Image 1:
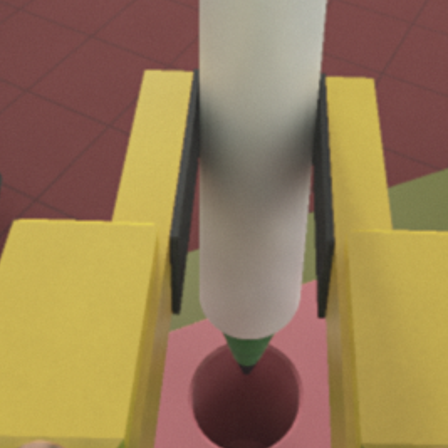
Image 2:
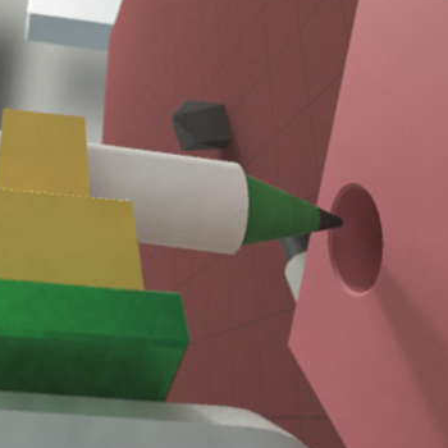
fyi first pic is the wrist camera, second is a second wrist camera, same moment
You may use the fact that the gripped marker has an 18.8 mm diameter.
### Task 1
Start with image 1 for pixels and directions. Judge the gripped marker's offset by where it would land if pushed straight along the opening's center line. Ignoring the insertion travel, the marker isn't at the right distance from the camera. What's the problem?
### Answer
It's too far from the camera.
